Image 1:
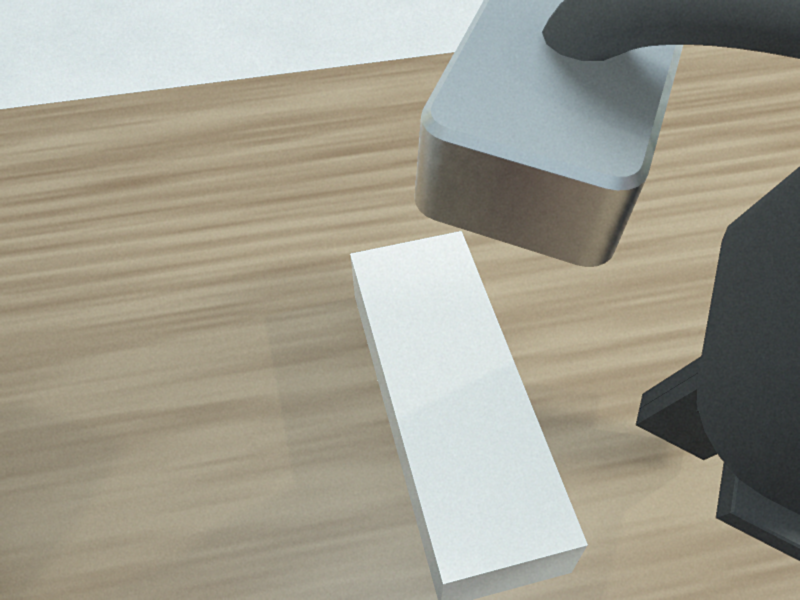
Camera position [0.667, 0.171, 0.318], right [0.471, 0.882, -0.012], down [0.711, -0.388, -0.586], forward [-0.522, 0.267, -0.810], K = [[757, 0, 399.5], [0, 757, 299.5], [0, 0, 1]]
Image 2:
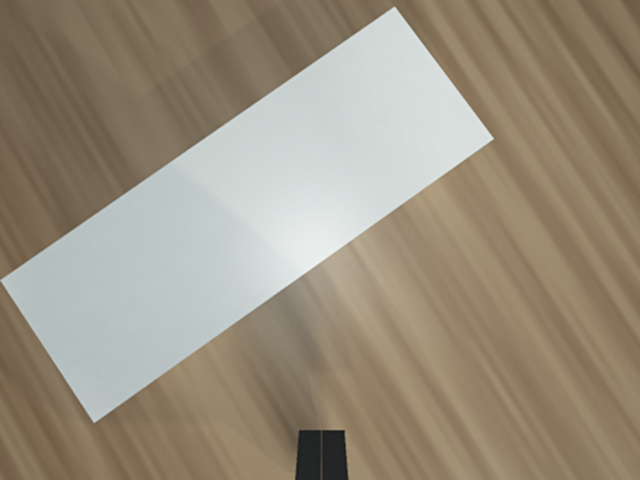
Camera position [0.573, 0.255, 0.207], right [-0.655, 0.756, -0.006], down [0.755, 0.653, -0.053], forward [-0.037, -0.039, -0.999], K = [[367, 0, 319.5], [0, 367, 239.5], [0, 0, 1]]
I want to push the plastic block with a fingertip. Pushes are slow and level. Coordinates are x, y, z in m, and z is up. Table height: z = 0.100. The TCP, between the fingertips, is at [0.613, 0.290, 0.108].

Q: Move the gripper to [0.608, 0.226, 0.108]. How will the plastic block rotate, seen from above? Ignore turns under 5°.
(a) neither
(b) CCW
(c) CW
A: c
